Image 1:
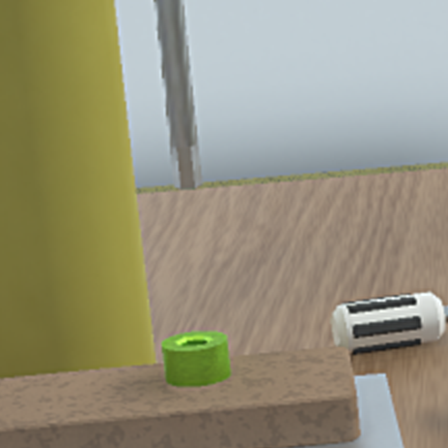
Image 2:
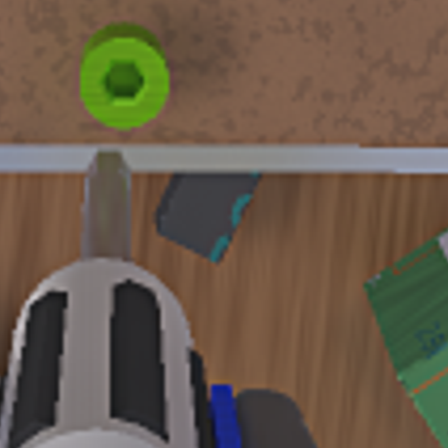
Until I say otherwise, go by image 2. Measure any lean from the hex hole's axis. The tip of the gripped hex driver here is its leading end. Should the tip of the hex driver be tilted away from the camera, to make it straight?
No
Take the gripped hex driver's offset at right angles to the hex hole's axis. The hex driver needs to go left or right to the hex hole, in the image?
Right
